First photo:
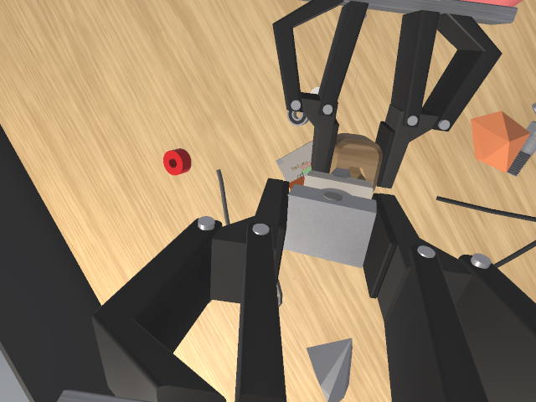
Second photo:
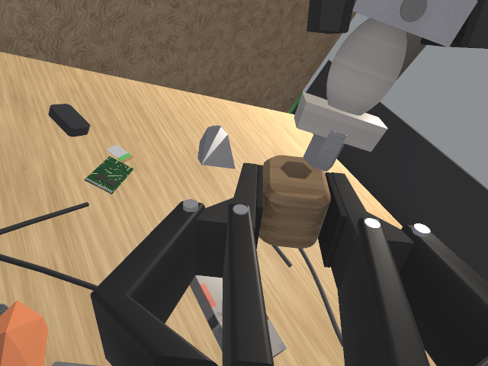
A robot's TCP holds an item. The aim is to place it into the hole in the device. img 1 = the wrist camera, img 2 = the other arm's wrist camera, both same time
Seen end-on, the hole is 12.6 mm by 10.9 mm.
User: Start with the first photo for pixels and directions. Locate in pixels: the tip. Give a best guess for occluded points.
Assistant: (340, 178)
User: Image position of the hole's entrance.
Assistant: (353, 177)
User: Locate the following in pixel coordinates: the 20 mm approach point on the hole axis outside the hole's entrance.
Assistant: (361, 188)
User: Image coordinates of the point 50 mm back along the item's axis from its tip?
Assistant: (329, 218)
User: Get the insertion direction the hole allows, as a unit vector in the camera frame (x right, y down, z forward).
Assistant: [0.06, -0.32, 0.95]
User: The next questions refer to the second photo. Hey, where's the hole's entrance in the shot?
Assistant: (296, 169)
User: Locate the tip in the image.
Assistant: (317, 162)
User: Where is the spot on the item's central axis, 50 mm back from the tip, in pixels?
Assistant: (388, 23)
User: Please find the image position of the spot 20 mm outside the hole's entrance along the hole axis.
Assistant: (307, 123)
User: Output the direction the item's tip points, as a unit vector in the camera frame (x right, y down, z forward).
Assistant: [-0.30, 0.79, 0.53]
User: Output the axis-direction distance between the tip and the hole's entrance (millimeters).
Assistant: 4.1 mm
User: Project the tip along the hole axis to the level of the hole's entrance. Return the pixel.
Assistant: (314, 171)
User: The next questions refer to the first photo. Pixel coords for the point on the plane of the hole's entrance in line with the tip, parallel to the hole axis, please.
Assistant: (339, 176)
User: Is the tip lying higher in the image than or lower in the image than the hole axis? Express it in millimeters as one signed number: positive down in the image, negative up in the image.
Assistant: -0.7
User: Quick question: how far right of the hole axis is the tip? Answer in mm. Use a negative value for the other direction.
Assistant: -7.3
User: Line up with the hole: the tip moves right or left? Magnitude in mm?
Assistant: right, 7.3 mm
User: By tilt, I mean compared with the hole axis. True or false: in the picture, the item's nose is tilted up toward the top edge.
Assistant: True
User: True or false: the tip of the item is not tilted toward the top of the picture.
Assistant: False
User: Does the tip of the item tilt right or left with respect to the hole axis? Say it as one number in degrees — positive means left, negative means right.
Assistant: -13
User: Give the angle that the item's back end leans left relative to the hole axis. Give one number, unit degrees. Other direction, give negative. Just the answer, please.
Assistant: 13
